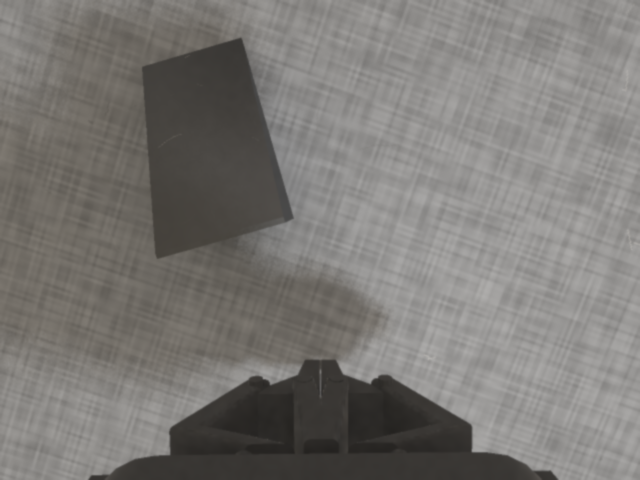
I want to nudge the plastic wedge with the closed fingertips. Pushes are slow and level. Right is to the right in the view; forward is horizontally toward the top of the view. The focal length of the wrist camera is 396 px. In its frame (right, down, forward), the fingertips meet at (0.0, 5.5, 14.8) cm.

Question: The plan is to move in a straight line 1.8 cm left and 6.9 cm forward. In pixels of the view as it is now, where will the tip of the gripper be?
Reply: (269, 200)

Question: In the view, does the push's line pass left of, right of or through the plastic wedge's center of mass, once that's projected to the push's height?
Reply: Right of it

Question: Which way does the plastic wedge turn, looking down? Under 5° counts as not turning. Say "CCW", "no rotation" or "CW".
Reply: CCW

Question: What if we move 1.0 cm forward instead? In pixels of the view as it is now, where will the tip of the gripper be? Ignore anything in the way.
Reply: (320, 361)

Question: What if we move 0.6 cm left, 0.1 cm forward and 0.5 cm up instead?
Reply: (305, 391)

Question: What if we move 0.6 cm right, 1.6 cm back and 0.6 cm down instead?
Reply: (335, 420)

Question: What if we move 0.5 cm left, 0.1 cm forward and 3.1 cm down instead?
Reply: (309, 354)
